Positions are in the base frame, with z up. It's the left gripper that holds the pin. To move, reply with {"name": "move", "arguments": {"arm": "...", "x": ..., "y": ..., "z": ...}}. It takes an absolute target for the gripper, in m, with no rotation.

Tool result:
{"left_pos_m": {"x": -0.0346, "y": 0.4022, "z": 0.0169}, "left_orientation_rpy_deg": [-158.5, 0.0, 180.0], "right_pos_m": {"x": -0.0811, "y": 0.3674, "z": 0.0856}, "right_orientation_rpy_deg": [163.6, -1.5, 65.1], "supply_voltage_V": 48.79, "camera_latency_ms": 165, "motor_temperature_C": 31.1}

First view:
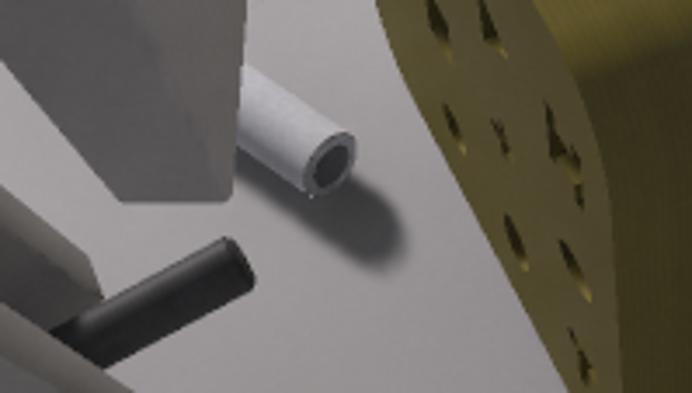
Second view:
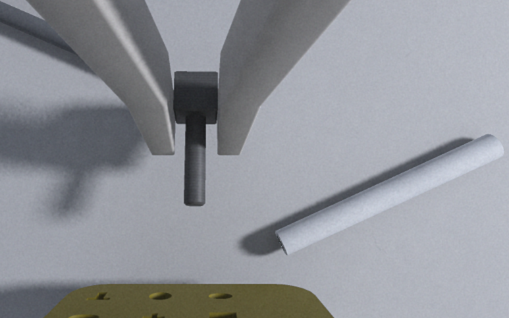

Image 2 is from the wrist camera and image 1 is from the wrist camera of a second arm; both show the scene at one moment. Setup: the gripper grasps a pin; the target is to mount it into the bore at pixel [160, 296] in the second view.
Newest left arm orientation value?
[-158.5, 0.0, 180.0]
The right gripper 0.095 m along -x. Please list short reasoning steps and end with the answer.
Now at {"x": -0.0811, "y": 0.3674, "z": 0.0856}
Move by {"x": -0.0950, "y": 0.0000, "z": 0.0000}
x: -0.0811 - 0.0950 = -0.1761
y: 0.3674 + 0.0000 = 0.3674
z: 0.0856 + 0.0000 = 0.0856
Answer: {"name": "move", "arguments": {"arm": "right", "x": -0.1761, "y": 0.3674, "z": 0.0856}}
